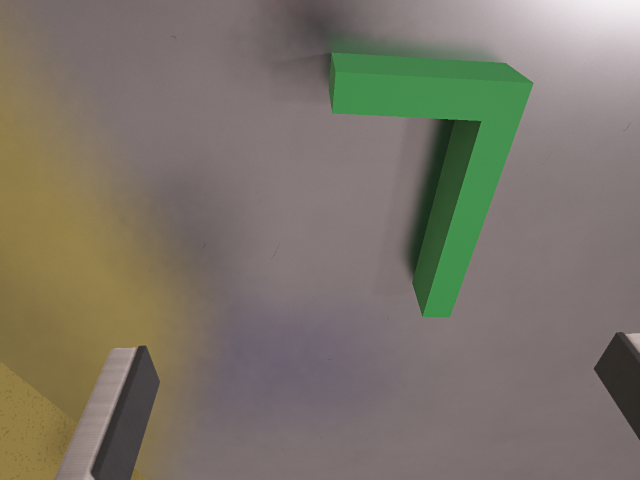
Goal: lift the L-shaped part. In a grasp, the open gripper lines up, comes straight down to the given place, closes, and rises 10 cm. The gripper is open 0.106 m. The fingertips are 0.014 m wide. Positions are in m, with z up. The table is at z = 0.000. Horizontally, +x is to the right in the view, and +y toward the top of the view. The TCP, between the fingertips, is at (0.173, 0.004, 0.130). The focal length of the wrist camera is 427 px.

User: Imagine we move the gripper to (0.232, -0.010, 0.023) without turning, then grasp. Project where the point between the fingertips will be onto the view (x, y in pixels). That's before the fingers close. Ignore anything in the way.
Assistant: (470, 179)

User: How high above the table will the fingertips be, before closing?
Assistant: 0.023 m

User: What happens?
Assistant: It's held firmly, and lifts cleanly.

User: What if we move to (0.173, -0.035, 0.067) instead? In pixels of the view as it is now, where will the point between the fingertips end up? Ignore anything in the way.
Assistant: (350, 289)

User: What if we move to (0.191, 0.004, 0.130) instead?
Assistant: (459, 354)

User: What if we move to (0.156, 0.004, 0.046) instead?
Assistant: (307, 180)

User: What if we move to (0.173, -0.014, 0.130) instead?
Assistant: (375, 400)

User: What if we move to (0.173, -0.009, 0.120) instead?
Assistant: (372, 357)

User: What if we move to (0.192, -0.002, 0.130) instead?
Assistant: (455, 370)
